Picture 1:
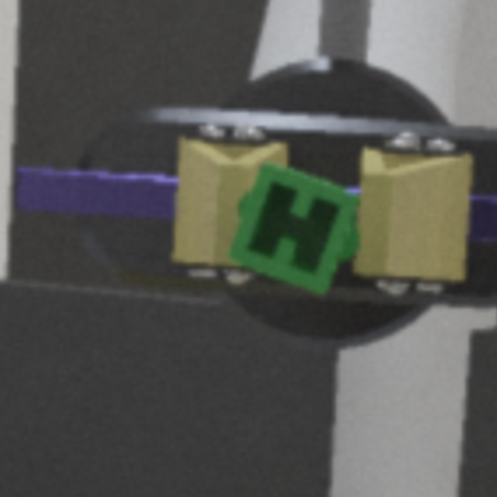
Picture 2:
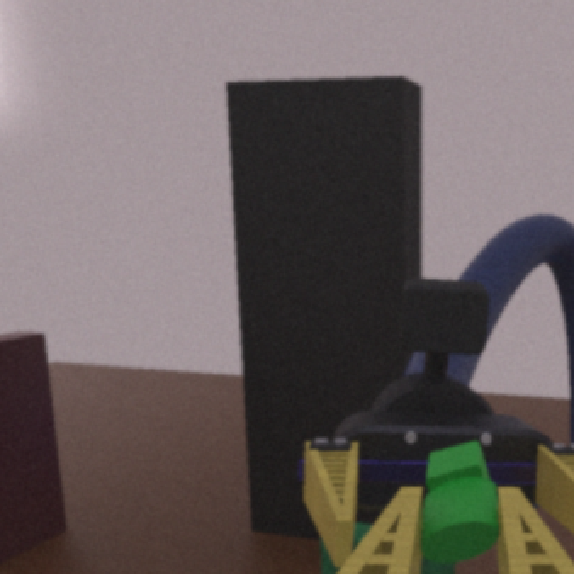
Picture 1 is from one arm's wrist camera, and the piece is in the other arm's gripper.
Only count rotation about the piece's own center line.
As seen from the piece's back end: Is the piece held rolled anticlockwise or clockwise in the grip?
Anticlockwise
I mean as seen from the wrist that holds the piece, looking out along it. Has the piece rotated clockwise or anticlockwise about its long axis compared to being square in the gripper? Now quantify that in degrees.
16 degrees anticlockwise
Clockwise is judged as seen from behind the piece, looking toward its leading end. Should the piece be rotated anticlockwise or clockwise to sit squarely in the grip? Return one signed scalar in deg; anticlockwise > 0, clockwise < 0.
-16
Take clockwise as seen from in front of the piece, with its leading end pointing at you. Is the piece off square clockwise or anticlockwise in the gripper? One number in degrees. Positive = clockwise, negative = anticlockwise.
16
